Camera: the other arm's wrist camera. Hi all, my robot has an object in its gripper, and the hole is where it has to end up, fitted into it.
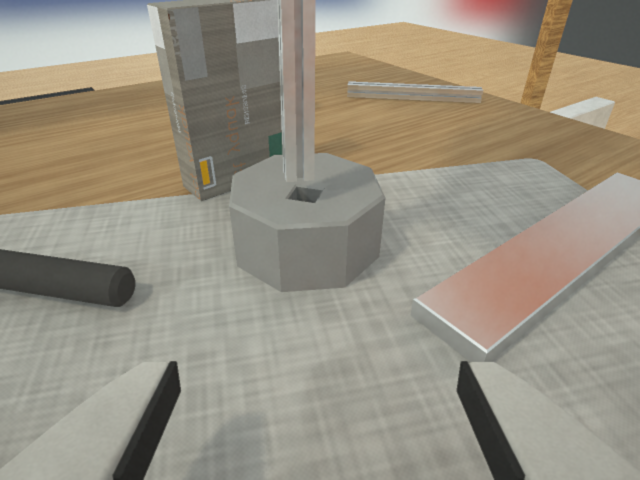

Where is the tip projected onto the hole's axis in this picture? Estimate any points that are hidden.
x=304, y=171

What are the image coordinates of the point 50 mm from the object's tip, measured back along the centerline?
x=296, y=23

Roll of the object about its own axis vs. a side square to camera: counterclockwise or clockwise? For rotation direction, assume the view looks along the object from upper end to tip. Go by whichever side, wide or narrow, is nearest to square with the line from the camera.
Counterclockwise

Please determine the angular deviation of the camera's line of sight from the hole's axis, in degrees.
60.5°

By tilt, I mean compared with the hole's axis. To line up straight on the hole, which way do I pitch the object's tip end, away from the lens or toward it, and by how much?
Away from the lens, 2.9°

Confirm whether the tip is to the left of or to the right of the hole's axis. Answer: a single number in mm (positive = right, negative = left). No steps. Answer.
-2.4

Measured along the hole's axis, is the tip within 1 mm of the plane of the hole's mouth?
No

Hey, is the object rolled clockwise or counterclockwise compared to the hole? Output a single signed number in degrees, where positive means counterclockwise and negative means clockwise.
27.0

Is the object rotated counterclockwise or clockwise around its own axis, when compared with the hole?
Counterclockwise

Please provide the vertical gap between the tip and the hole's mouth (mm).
9.5 mm

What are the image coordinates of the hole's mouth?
x=305, y=193

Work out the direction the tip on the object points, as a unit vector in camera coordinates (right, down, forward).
[-0.01, 0.85, 0.53]

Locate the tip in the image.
x=298, y=175

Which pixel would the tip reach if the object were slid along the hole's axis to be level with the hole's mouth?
x=299, y=198

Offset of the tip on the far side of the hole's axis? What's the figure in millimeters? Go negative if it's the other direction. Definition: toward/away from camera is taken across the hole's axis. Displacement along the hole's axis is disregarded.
-3.5

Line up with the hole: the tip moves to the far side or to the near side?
Far side

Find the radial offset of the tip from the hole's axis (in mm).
4.3 mm
